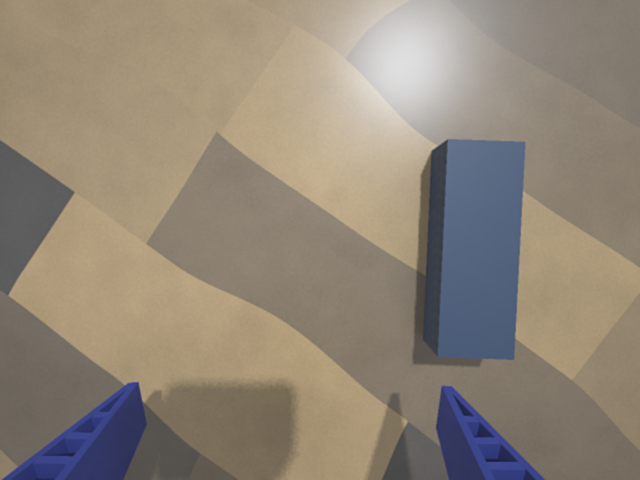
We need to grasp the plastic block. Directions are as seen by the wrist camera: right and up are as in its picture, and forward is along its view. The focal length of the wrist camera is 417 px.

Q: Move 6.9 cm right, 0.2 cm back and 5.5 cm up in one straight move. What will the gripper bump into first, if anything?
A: Nothing

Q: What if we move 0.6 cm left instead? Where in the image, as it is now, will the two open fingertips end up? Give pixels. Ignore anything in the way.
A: (122, 403) and (418, 407)

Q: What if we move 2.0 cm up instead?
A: (142, 338) and (438, 341)
